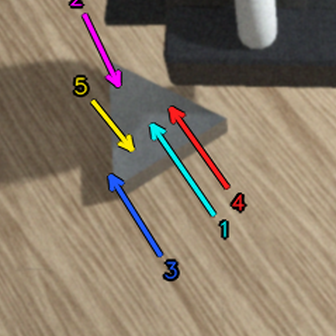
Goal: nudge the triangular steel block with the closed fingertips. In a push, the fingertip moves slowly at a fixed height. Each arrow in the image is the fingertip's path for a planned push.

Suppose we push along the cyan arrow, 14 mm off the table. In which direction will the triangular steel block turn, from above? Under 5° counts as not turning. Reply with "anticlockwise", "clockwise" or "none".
none
